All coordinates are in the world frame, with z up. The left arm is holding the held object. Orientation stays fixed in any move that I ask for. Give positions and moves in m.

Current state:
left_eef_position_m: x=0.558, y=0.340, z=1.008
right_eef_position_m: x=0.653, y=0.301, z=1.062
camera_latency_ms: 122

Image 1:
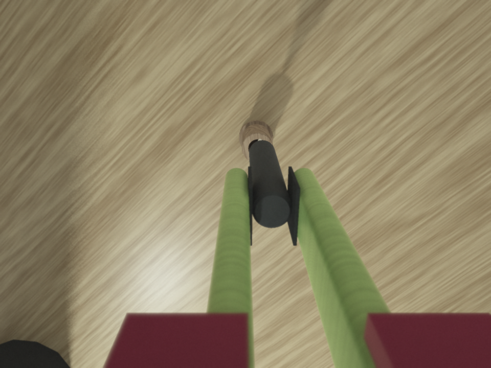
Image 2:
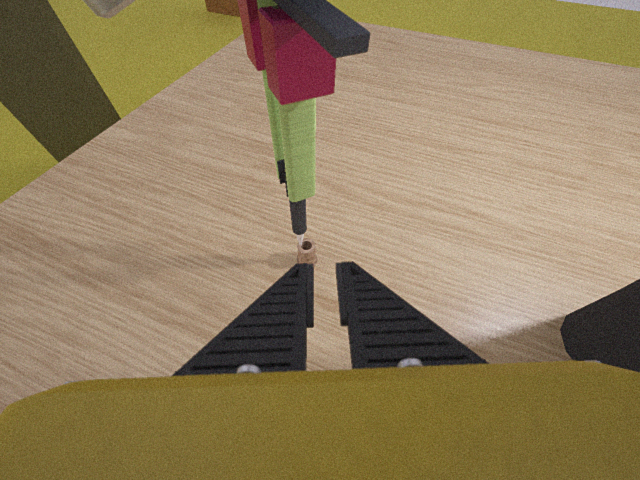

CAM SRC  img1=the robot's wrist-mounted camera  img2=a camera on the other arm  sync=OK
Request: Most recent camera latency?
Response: 122 ms
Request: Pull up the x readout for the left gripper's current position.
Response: 0.558 m
